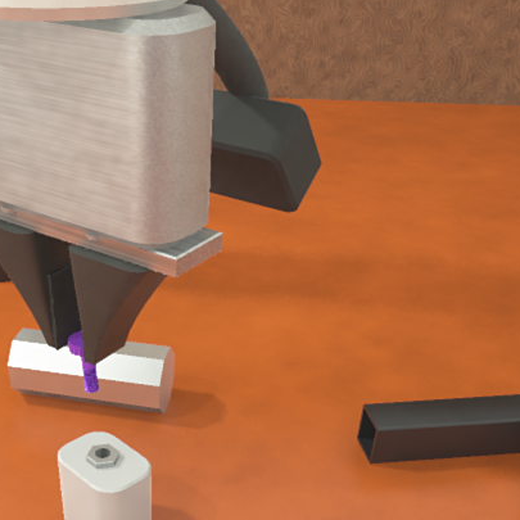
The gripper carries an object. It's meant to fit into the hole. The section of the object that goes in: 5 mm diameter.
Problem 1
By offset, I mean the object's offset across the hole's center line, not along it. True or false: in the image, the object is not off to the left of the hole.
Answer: False
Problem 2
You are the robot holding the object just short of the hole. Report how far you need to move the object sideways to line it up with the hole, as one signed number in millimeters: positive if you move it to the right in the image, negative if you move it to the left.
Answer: +2.3 mm
